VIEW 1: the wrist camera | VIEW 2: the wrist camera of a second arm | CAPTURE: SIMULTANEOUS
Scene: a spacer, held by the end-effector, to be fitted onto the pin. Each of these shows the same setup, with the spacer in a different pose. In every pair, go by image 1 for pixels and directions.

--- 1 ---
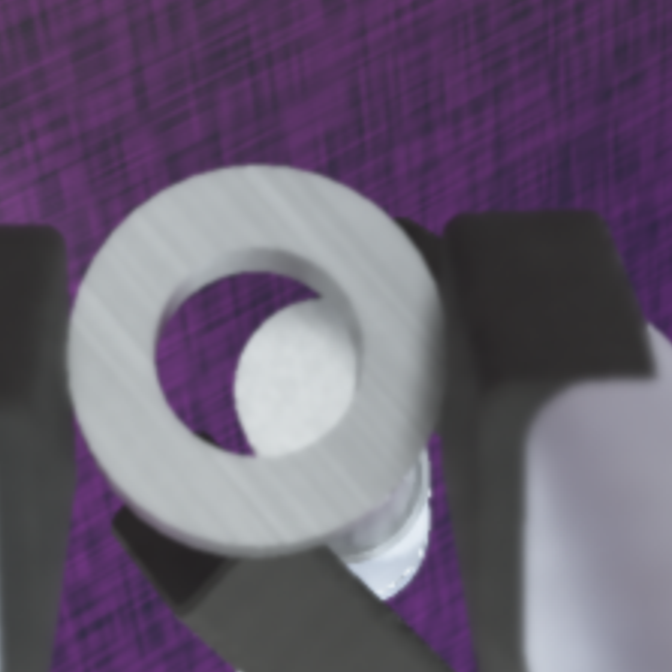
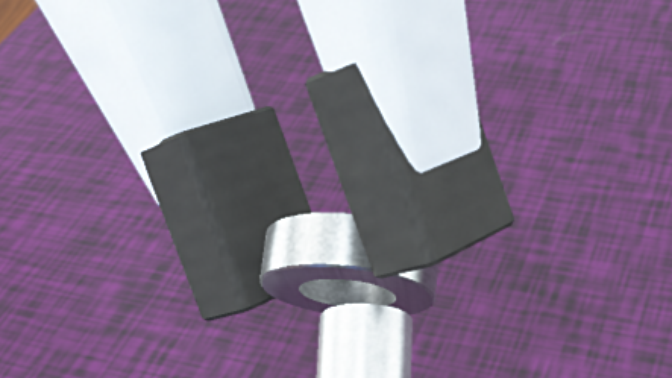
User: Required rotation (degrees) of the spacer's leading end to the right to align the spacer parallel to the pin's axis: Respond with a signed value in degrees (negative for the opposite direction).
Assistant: 5

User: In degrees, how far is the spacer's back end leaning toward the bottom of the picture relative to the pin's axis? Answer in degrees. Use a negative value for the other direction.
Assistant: 0

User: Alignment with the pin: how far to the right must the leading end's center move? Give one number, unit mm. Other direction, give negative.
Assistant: 4

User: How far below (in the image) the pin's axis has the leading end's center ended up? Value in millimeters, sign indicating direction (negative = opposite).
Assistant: 0
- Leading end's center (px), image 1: (255, 370)

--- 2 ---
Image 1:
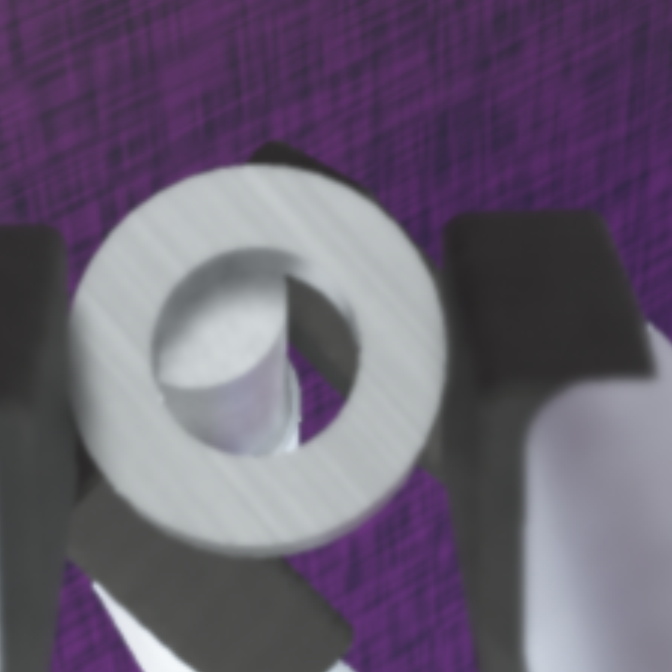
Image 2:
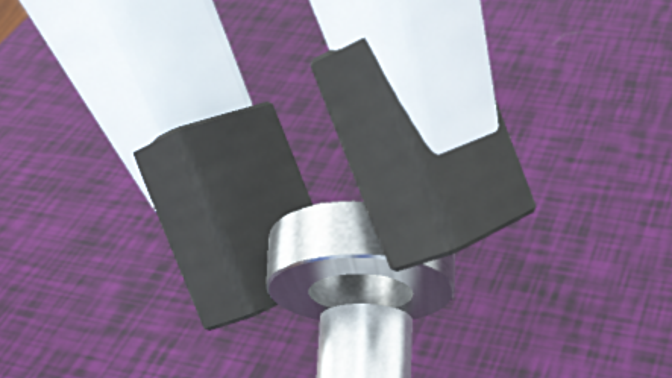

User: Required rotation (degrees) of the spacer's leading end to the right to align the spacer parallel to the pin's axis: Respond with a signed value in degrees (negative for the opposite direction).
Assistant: -1

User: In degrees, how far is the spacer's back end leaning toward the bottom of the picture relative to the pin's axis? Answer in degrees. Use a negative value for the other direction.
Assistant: 0

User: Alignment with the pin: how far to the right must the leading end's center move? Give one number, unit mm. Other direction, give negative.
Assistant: -4

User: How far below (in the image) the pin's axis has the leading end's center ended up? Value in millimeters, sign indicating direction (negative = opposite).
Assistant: 5
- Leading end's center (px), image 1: (259, 370)

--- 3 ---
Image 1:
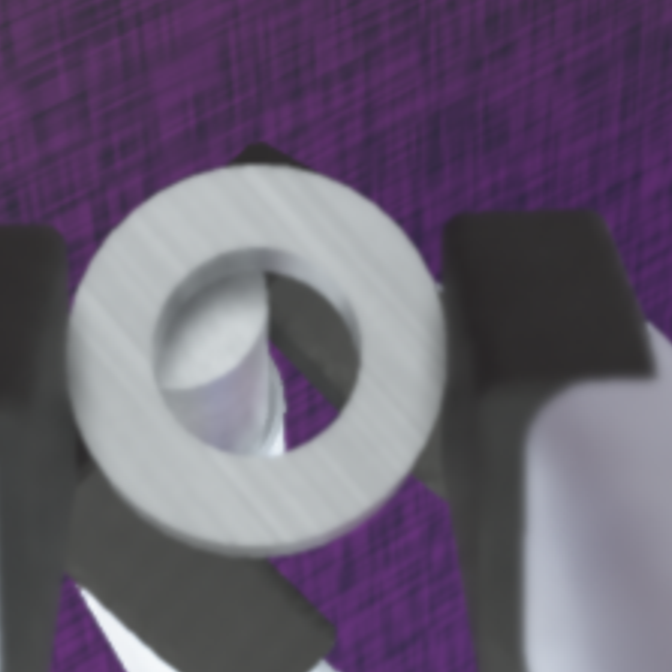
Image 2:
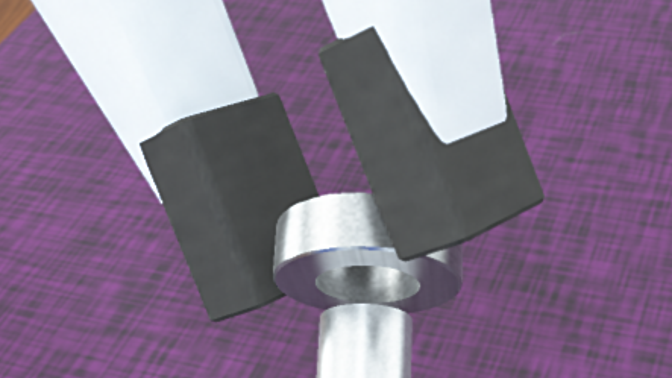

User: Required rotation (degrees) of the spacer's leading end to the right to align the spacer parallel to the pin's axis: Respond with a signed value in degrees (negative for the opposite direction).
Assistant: 0

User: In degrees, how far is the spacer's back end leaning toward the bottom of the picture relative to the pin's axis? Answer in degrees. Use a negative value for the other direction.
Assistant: 0

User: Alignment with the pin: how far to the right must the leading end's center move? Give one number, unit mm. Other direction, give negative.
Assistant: -5

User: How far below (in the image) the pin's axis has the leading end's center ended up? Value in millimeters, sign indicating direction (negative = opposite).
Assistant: 5
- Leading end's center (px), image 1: (257, 370)

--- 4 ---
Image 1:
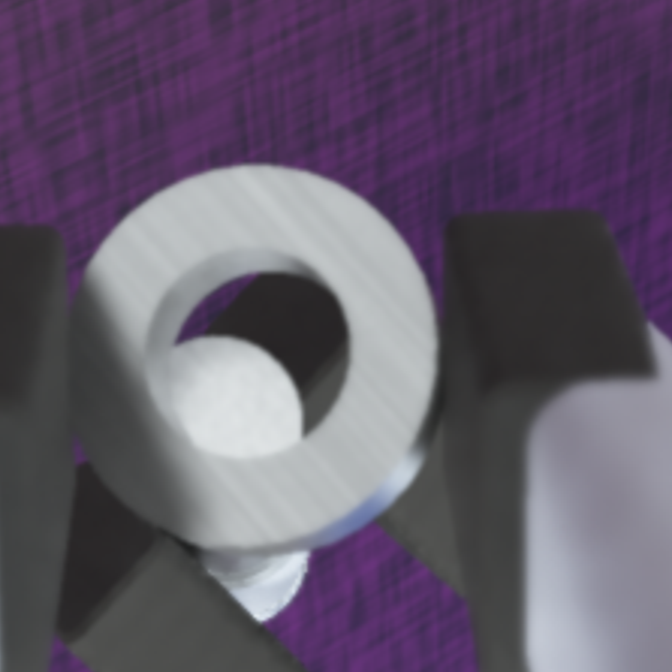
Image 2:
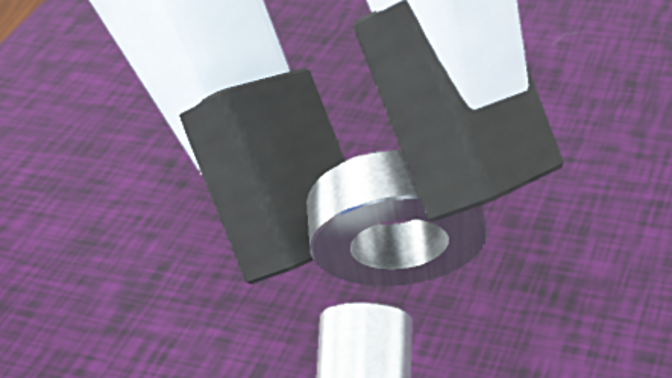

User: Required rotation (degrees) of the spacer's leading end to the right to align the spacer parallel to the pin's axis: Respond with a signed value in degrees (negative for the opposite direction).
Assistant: -10

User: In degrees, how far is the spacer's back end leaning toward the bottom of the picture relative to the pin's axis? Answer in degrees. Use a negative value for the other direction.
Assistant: 0

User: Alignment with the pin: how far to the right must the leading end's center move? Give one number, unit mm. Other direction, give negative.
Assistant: -3

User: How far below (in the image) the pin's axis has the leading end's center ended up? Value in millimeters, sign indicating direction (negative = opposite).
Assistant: -2
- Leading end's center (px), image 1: (267, 370)

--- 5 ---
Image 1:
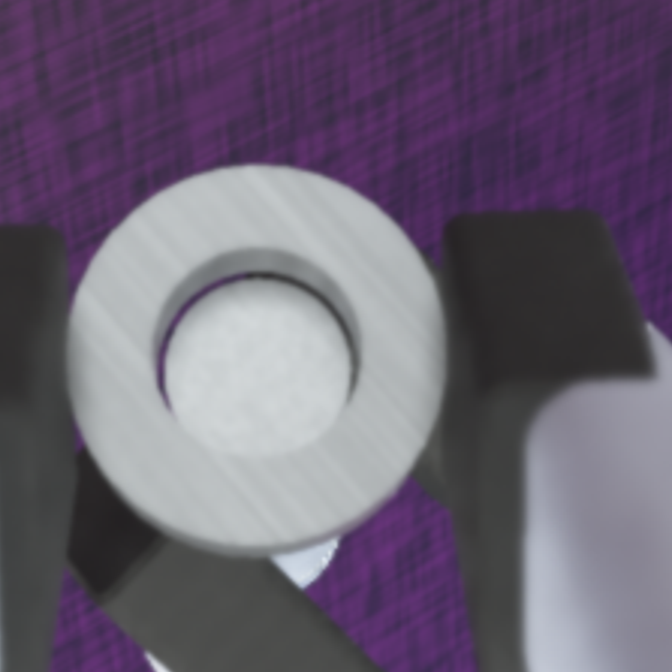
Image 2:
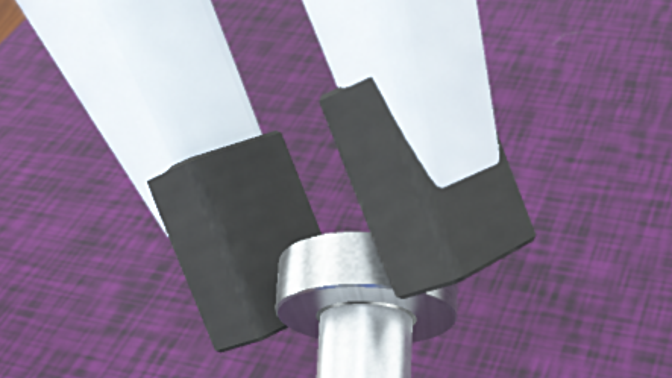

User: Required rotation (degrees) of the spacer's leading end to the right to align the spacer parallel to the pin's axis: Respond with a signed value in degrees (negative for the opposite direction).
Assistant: 0

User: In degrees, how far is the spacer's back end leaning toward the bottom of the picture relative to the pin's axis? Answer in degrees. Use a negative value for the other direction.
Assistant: 0

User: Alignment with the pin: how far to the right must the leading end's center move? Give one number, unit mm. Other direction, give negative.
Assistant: 0

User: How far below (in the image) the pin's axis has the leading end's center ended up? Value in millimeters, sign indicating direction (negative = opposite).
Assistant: 0
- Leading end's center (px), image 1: (257, 370)
